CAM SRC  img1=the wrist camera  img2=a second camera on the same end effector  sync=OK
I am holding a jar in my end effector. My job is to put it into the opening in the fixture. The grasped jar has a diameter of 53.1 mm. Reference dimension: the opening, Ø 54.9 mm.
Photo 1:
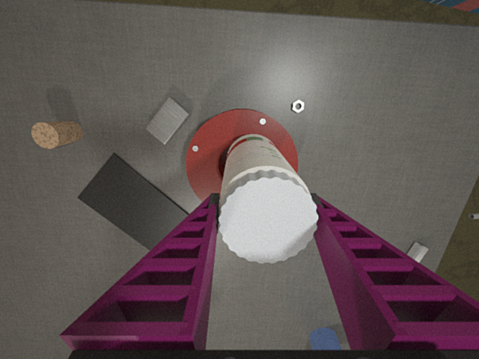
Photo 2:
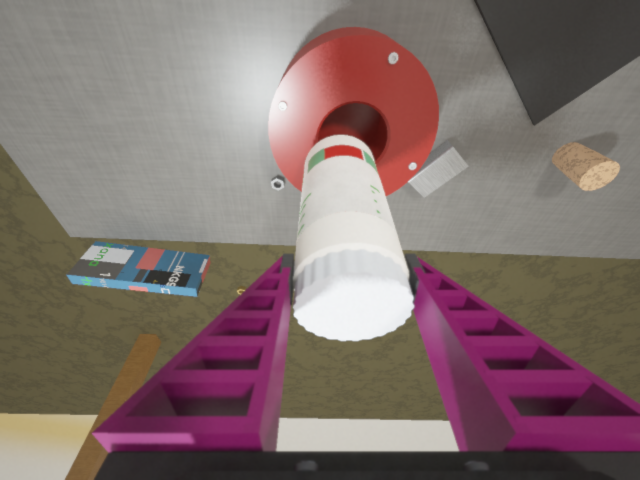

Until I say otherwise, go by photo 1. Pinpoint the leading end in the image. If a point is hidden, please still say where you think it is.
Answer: [252, 159]
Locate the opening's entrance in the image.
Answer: [241, 166]
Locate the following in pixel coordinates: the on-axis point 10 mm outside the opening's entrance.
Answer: [241, 168]
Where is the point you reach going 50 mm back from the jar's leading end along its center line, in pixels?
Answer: [256, 174]
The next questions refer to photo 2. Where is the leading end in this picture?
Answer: [339, 168]
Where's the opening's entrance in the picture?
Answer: [352, 140]
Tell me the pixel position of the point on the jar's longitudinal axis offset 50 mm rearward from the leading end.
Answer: [342, 206]
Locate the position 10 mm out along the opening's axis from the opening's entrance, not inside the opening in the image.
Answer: [354, 146]
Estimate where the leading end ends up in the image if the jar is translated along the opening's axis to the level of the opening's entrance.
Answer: [337, 156]
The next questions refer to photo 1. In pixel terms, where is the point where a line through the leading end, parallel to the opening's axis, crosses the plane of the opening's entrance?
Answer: [251, 155]
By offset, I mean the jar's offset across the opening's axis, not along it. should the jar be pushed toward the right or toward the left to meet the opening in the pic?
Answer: toward the left
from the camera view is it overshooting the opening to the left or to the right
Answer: to the right
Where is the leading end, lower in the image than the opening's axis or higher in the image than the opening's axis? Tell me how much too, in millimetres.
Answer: higher, 13.3 mm
